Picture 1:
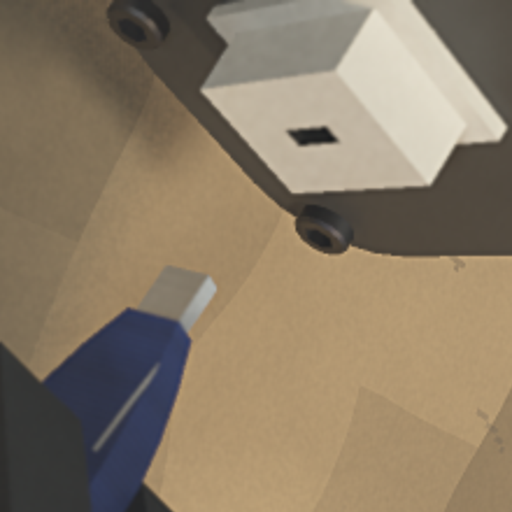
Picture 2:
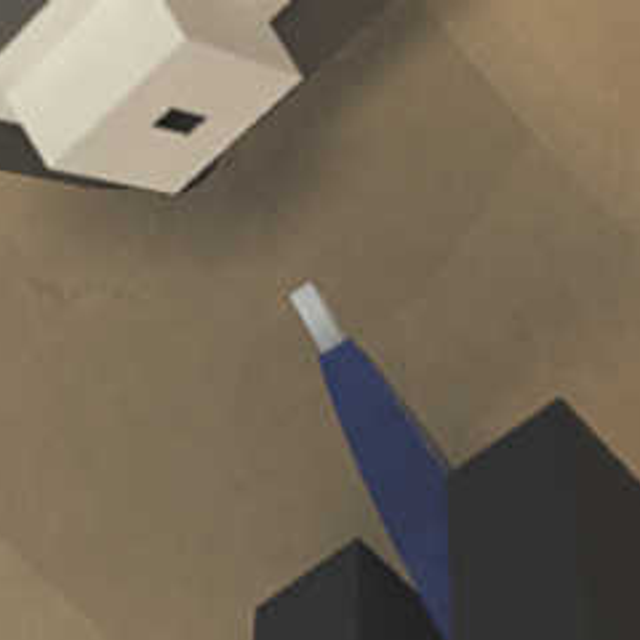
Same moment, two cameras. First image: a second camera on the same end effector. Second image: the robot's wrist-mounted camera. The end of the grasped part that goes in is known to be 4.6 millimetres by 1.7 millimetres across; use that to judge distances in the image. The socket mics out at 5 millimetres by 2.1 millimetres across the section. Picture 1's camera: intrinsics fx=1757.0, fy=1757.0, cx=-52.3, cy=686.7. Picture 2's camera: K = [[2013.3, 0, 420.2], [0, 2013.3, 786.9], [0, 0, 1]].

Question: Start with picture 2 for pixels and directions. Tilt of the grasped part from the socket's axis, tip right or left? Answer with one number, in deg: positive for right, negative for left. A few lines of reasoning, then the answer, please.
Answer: Tip at [307, 295]
10 mm back along its center line: [377, 417]
If it were straight, that would be at [381, 414]
The difference has a component of 5.0 px left
At about 14.37 px/mm, that's 5.0 / 14.37 = 0.3 mm
Its tail end leans asin(0.3 / 10) = 2° that way, so its tip points right
So: +2
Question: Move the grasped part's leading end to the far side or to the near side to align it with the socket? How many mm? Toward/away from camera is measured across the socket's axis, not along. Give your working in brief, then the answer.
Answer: Picture 2: tip at [307, 295], socket at [179, 121]
Picture 1: tip at [191, 276], socket at [312, 136]
Let g be the gap along the axis, d the offset away from picture 2's camera, and s the offset to the right in picture 2
s ≈ 1.2 mm
In picture 2 it looks 14.3 mm out along the axis: 0.91 g + 0.41 d = 14.3
In picture 1 it looks -2.4 mm across the axis (right is positive): -0.81 d + 0.58 s = -2.4
Solving: g = 14.0 mm, d = 3.8 mm
So: near side, 3.8 mm
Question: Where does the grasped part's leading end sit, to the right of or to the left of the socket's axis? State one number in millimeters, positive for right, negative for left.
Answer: +1.2
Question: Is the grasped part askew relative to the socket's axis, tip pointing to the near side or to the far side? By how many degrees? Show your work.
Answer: Tip at [307, 295]
10 mm back along its center line: [377, 417]
If it were straight, that would be at [381, 414]
The difference has a component of 0.6 px to the far side
At about 3.71 px/mm, that's 0.6 / 3.71 = 0.2 mm
Its tail end leans asin(0.2 / 10) = 1° that way, so its tip points to the near side
So: near side, 1°
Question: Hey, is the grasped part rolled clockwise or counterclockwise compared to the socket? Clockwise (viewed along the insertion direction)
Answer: clockwise
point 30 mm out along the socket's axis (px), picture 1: [121, 444]
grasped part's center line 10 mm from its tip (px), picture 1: [125, 374]
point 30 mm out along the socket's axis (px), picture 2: [404, 485]
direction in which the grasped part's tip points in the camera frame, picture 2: [-0.49, -0.87, 0.07]
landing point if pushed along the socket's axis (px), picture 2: [206, 131]
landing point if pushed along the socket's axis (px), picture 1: [278, 137]
